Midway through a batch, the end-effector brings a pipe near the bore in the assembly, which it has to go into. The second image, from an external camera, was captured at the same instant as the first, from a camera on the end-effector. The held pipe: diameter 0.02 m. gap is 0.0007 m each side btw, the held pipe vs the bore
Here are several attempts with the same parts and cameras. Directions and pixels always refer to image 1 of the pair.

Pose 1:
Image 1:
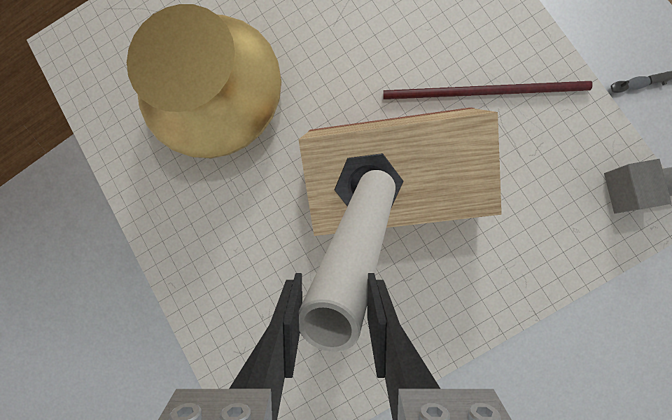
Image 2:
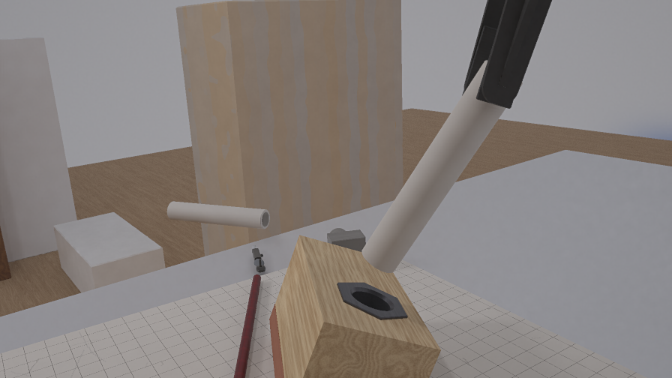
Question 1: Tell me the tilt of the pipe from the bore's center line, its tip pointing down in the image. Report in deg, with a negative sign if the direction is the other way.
-10
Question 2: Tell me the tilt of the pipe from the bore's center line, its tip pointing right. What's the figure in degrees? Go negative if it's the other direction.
9

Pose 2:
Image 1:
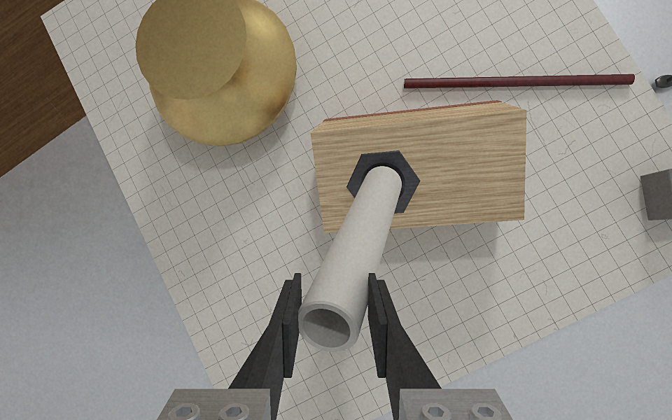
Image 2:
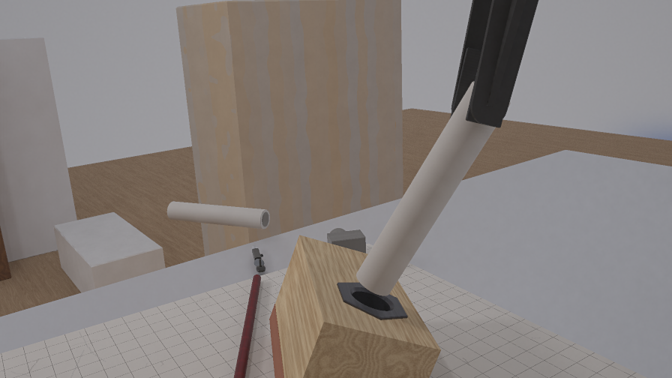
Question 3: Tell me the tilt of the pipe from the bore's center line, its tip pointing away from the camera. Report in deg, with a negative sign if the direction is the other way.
-8
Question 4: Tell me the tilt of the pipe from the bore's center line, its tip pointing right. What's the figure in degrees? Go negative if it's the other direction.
8
